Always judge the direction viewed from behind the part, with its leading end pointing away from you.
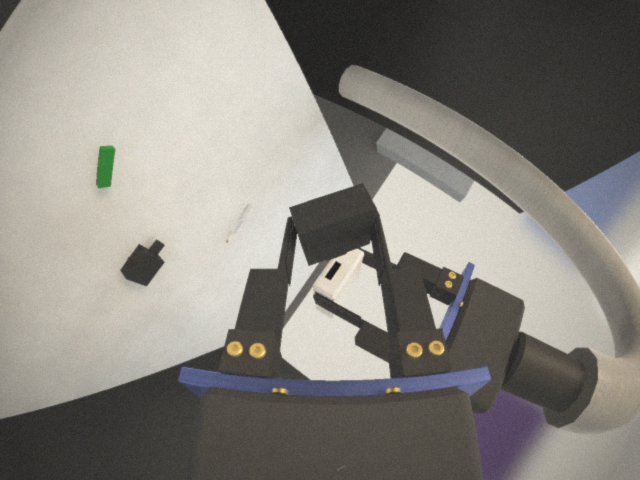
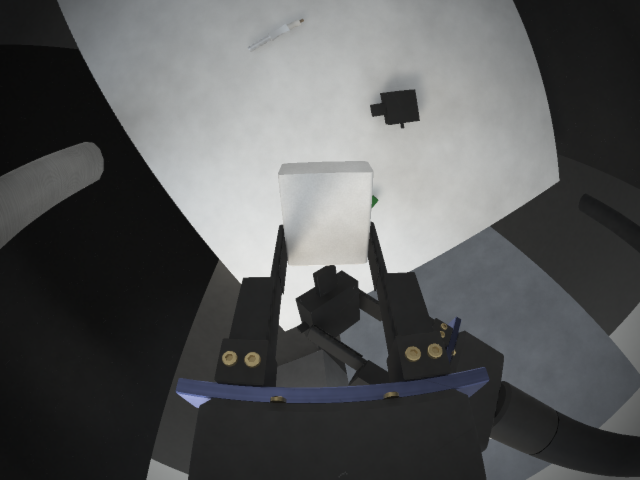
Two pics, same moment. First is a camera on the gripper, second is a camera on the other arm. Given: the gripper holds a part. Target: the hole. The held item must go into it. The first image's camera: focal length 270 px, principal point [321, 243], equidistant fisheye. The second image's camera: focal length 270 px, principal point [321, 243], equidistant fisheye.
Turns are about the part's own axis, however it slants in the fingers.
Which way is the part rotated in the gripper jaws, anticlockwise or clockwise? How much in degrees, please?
anticlockwise, 20°

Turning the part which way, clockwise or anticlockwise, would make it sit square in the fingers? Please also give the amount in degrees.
clockwise, 20°
